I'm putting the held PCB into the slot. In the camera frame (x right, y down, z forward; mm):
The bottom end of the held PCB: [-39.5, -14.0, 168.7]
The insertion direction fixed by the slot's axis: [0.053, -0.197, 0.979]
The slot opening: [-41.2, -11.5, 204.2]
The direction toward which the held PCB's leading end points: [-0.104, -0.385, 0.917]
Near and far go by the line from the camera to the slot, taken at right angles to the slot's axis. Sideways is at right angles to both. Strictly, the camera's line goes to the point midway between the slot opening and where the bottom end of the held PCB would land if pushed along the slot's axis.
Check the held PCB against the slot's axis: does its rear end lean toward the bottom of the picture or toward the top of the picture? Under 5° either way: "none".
down
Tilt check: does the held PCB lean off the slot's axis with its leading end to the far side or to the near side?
far side
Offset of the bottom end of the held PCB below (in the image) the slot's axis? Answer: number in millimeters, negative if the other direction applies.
-7.0
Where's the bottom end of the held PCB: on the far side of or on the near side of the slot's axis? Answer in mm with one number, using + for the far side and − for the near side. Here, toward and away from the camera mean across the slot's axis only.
-7.3
